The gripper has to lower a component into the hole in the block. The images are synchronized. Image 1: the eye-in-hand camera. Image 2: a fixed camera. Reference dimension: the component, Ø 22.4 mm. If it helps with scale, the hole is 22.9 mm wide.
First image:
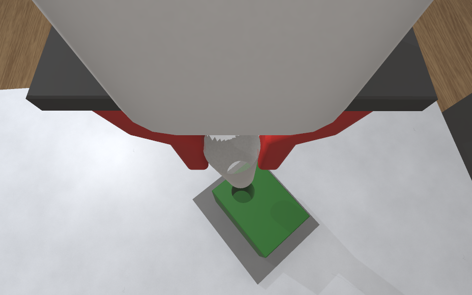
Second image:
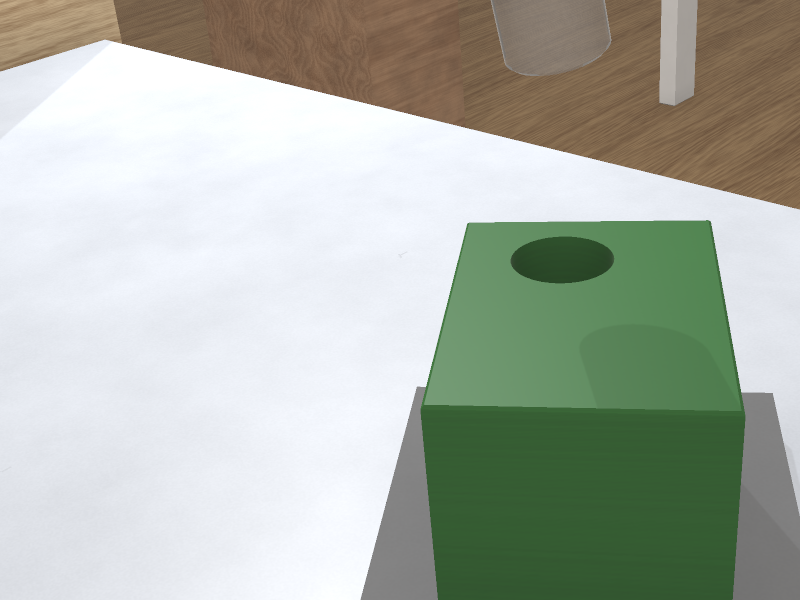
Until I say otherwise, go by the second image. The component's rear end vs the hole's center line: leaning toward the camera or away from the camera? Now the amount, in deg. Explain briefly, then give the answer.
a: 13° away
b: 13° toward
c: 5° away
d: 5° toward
If it were straight, the component would be seen about 73° from end-on
It's seen about 68° from end-on
Its rear end leans 73 - 68 = 5° toward the camera, so its tip points away from the camera
Answer: d
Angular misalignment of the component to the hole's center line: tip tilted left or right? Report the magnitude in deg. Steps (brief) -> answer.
Tip at (558, 54)
10 mm back along its center line: (549, 9)
If it were straight, that would be at (557, 6)
The difference has a component of 7.9 px left
At about 4.95 px/mm, that's 7.9 / 4.95 = 1.6 mm
Its rear end leans asin(1.6 / 10) = 9° that way, so its tip points right
Answer: right, 9°
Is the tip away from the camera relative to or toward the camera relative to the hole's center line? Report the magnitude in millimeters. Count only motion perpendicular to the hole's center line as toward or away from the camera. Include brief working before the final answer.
The second image: tip at (558, 54), hole at (562, 259)
The first image: tip at (240, 174), hole at (243, 191)
Let g be the gap along the axis, d the offset away from the second image's camera, and s the offset to the right in the second image
s ≈ 0.1 mm
In the second image it looks 42.7 mm out along the axis: 0.89 g + 0.46 d = 42.7
In the first image it looks -4.5 mm across the axis (right is positive): -0.8 d + 0.6 s = -4.5
Solving: g = 45.0 mm, d = 5.7 mm
Answer: away, 5.7 mm
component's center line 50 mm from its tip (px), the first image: (238, 166)
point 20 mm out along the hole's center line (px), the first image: (243, 186)
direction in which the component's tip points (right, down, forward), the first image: [0.05, 0.20, 0.98]
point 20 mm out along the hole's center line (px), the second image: (560, 176)
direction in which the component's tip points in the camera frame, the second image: [0.25, 0.82, 0.52]
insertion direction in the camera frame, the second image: [0.09, 0.88, 0.47]
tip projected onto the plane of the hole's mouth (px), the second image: (562, 247)
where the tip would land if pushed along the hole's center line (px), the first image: (239, 187)
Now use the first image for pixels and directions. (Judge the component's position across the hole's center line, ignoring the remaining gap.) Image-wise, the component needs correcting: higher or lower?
Lower
